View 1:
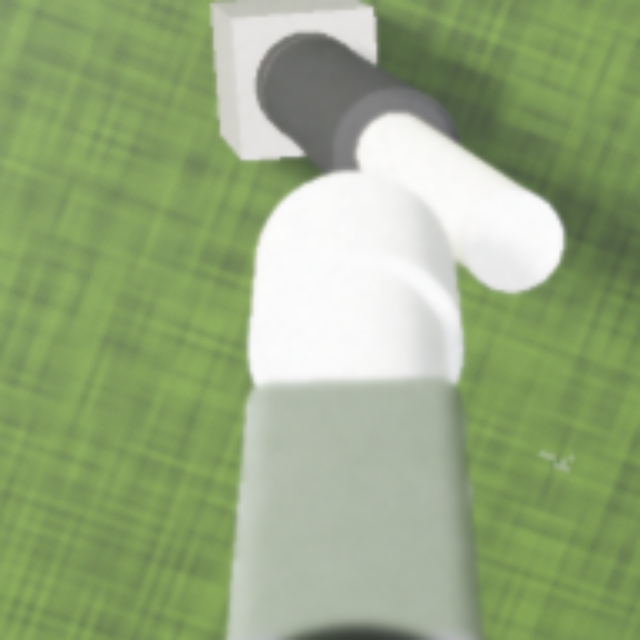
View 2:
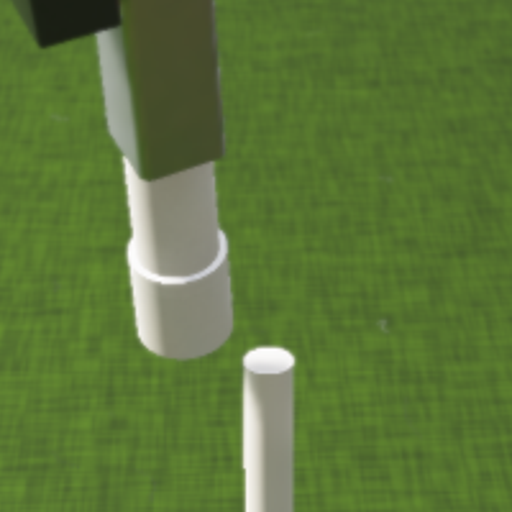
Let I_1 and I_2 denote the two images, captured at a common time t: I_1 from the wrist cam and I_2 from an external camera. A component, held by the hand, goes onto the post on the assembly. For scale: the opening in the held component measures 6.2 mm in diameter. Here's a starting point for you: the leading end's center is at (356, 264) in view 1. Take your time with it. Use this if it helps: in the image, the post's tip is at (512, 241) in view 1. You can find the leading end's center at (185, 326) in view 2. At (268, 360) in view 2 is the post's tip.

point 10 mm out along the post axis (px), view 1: (548, 269)
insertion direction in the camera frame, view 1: [-0.14, -0.17, 0.98]
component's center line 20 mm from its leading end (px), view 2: (172, 192)
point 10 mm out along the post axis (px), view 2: (268, 285)
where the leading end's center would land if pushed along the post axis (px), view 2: (187, 379)
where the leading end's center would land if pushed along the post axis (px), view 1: (338, 244)
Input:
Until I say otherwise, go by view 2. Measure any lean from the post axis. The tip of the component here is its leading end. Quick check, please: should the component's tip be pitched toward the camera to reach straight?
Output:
Yes
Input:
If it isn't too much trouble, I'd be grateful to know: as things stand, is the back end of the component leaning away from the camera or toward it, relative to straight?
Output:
Toward
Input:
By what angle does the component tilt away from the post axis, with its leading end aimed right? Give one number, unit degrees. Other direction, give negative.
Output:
3
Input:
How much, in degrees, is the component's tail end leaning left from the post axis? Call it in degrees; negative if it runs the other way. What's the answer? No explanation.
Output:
3
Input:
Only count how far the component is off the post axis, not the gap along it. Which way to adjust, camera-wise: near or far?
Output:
Far.
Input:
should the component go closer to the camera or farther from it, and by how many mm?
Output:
farther from the camera, 3.6 mm
